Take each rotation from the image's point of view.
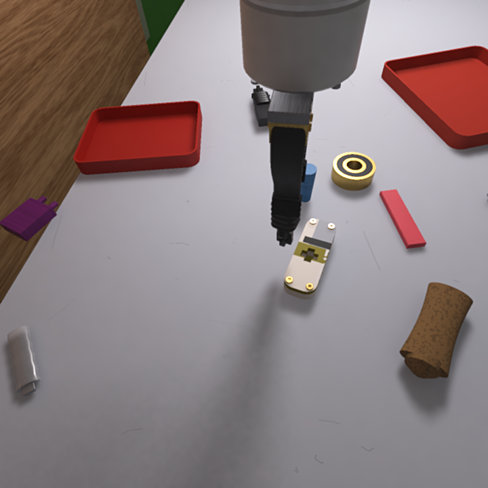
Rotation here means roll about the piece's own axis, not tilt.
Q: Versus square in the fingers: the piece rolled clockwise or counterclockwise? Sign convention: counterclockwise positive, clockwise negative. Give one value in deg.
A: -14
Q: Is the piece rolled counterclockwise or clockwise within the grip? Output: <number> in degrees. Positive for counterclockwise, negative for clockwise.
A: -14
